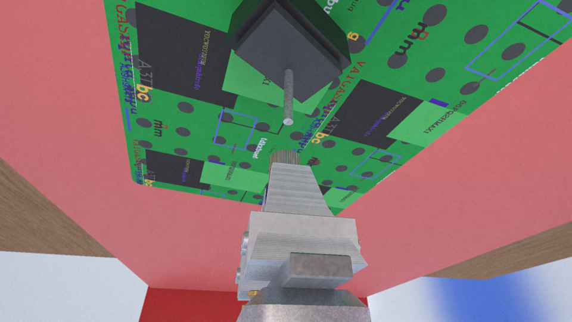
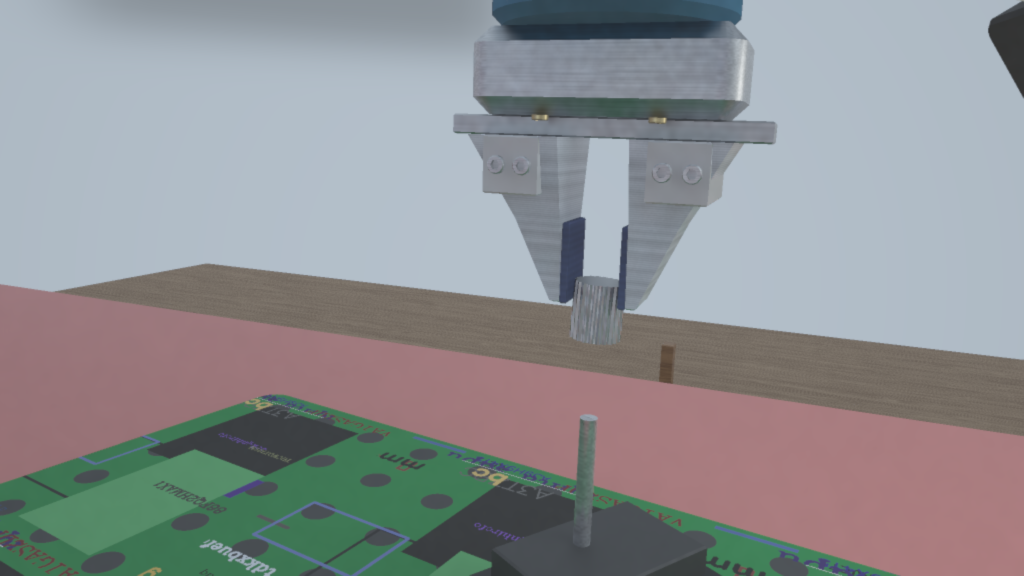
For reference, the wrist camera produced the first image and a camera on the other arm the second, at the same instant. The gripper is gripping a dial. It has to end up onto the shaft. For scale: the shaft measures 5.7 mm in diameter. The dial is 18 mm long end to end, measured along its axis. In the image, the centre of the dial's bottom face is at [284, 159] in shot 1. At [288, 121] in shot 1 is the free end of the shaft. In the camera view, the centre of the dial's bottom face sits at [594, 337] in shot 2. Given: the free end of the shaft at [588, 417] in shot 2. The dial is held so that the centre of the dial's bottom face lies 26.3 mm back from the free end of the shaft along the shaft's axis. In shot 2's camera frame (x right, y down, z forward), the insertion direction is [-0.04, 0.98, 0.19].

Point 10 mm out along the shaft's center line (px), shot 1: [288, 135]
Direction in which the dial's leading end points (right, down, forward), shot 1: [0.00, -0.79, 0.61]
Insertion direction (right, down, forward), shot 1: [0.01, -0.82, 0.57]
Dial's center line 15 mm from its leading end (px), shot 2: [599, 291]
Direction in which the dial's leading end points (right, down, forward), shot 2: [-0.08, 0.97, 0.21]
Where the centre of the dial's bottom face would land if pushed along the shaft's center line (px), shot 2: [589, 416]
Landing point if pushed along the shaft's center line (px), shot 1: [285, 121]
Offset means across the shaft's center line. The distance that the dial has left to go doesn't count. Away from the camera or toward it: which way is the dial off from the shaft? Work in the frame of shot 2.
away
